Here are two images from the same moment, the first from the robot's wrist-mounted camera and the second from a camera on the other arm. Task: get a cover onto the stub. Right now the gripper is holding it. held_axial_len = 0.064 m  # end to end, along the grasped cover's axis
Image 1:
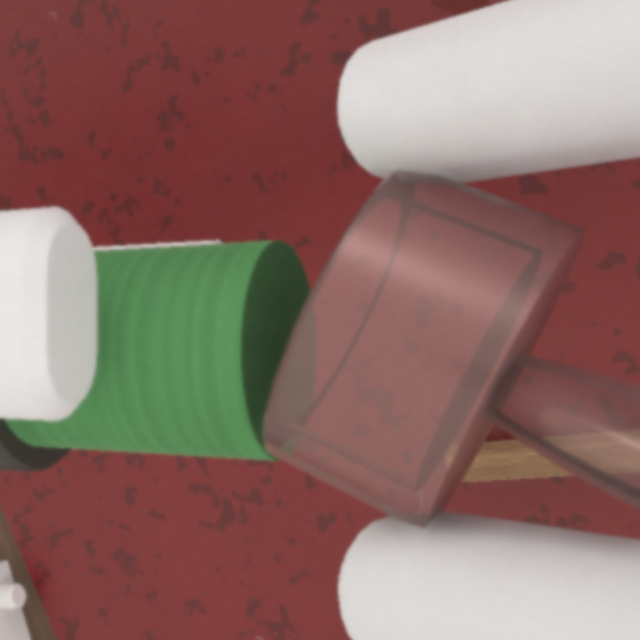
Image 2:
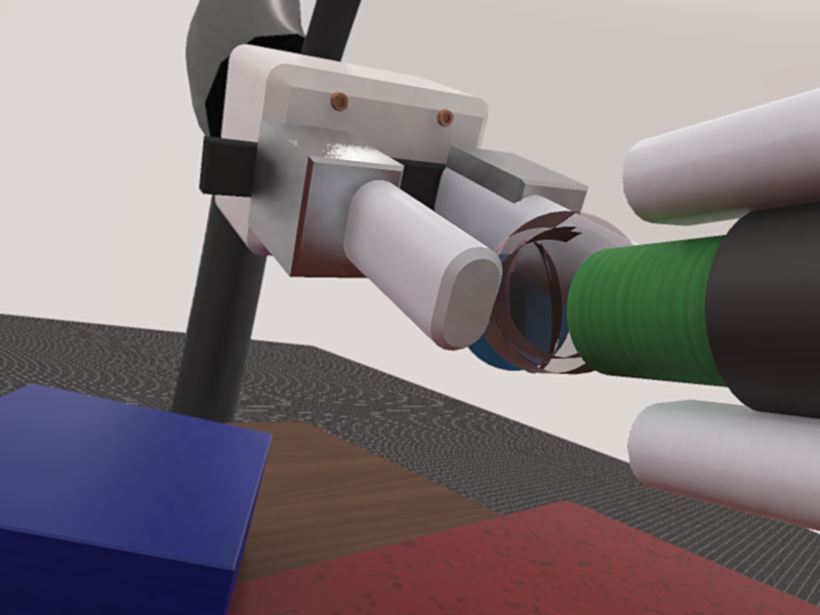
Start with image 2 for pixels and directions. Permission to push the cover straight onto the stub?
Not yet. Tilt the cover's rear end 5° up in the image and 25° towards the camera, pivoting on its leading end. Shift the cover 4 mm down in the image and 4 mm away from the camera. Then push it straight on.
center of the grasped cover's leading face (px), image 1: (340, 312)
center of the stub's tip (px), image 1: (281, 350)
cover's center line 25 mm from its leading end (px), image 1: (607, 430)
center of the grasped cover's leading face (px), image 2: (570, 291)
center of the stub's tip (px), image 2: (614, 311)
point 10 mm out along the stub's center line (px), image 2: (575, 312)
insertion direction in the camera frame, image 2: [0.50, -0.01, -0.87]
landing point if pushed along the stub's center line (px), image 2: (599, 290)
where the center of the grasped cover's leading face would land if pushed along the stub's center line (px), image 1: (268, 313)
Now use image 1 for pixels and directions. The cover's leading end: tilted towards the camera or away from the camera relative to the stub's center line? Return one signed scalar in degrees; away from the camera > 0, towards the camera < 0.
-5
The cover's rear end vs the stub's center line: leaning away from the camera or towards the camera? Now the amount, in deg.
away, 5°
